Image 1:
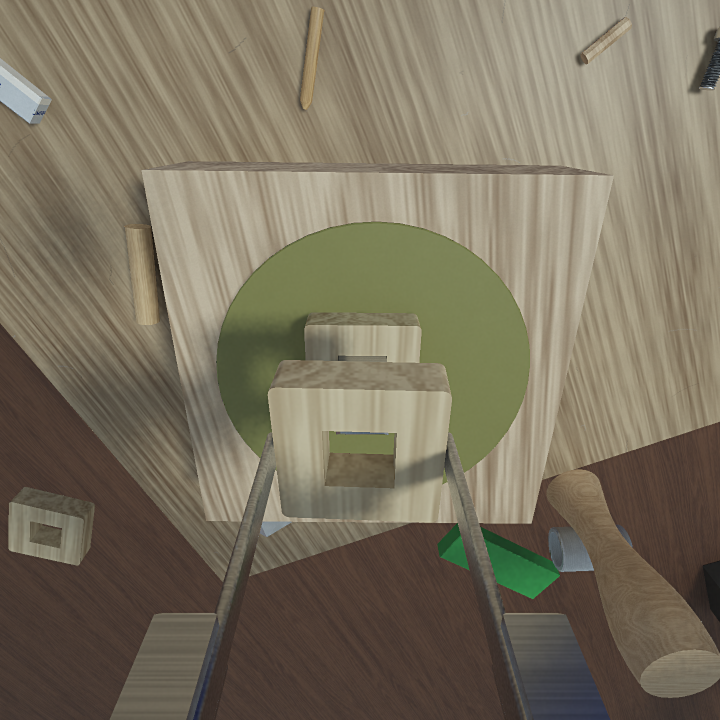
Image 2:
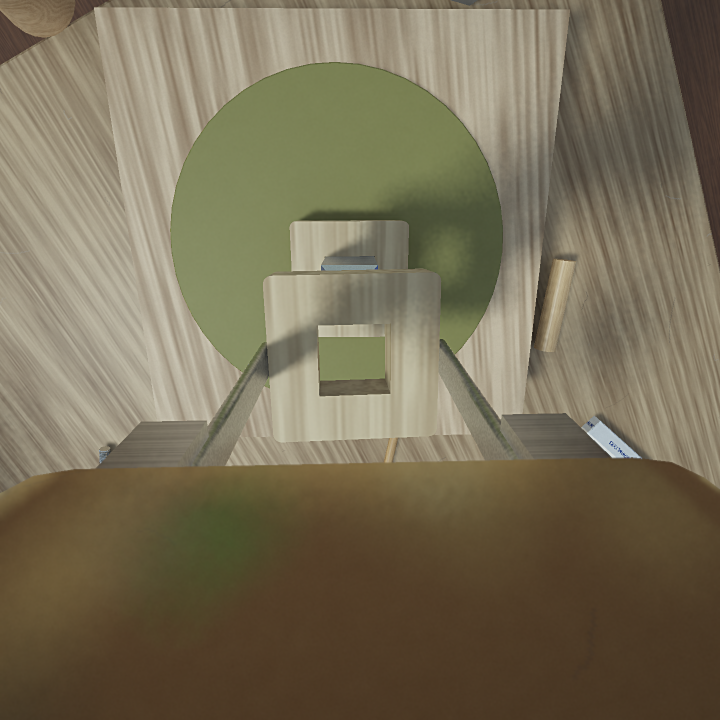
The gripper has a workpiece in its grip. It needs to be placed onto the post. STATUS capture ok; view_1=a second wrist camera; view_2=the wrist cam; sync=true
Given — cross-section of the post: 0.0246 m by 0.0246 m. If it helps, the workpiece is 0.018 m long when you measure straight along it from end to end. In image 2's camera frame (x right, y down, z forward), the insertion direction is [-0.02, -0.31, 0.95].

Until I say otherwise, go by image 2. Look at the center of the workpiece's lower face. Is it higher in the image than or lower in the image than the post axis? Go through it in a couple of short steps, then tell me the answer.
Leading end at [352, 348], post at [349, 294]
Gap along the axis ≈ 31.9 mm
Pushed straight on, it lands at [351, 327]
Its miss has a component of 33.5 px toward the bottom of the picture
Scale that way ≈ 2.23 px/mm
Offset = 33.5 / 2.23 = 15.0 mm
Final answer: lower

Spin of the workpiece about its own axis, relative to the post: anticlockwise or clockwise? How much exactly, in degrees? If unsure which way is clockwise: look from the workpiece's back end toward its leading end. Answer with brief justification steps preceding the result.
Across its leading end, its midline runs from [274, 350] to [428, 345]
Matched to the post, that would run from [274, 349] to [428, 346]
So it's rolled about 1° anticlockwise
Final answer: 1 degree anticlockwise

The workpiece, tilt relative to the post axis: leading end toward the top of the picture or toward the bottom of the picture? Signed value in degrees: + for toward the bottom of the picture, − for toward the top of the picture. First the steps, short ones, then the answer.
Leading end at [352, 348]
10 mm back along its center line: [353, 354]
If it were straight, that would be at [352, 356]
The difference has a component of 1.5 px toward the top of the picture
At about 2.64 px/mm, that's 1.5 / 2.64 = 0.6 mm
Its back end leans asin(0.6 / 10) = 3° that way, so its leading end points toward the bottom of the picture
Final answer: 3

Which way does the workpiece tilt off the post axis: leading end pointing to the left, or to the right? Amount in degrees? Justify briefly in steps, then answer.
Leading end at [352, 348]
10 mm back along its center line: [353, 354]
If it were straight, that would be at [352, 356]
The difference has a component of 1.2 px to the right
At about 2.77 px/mm, that's 1.2 / 2.77 = 0.4 mm
Its back end leans asin(0.4 / 10) = 2° that way, so its leading end points to the left
Final answer: 2 degrees left
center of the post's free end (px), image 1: [362, 415]
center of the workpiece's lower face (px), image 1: [361, 428]
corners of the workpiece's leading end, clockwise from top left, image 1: [278, 359], [446, 362], [433, 487], [290, 482]
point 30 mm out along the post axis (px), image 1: [363, 456]
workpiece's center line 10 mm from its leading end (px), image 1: [360, 445]
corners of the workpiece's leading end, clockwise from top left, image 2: [269, 271], [430, 268], [426, 417], [279, 422]
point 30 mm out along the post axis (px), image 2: [349, 308]
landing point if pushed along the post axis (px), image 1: [361, 386]
